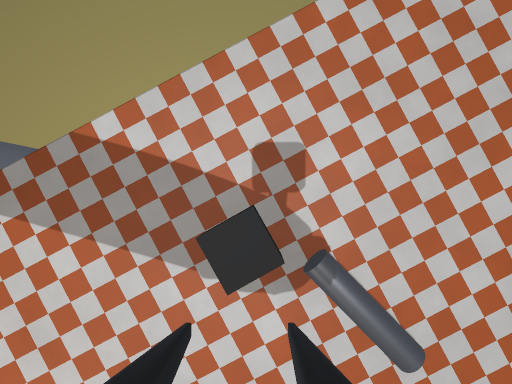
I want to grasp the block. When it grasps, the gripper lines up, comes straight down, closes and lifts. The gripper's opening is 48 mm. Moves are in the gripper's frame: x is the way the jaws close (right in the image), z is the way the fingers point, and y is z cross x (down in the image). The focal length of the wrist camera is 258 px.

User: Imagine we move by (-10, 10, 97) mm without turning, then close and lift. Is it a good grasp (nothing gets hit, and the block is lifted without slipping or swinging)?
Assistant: No.
